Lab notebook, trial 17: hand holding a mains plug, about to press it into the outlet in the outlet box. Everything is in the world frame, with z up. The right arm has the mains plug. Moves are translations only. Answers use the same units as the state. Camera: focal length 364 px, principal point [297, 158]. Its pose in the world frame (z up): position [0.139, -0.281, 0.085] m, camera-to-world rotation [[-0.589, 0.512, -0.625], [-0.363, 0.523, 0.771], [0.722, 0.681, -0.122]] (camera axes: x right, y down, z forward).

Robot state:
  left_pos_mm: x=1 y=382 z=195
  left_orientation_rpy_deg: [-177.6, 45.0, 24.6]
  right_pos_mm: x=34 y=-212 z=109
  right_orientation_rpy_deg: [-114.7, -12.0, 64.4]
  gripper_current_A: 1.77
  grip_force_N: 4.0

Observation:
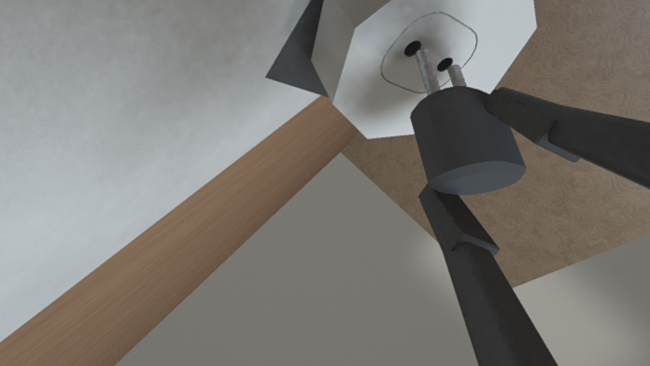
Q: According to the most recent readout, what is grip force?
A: 4.0 N

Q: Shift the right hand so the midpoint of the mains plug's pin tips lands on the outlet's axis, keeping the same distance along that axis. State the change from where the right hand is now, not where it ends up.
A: x=0 y=2 z=0
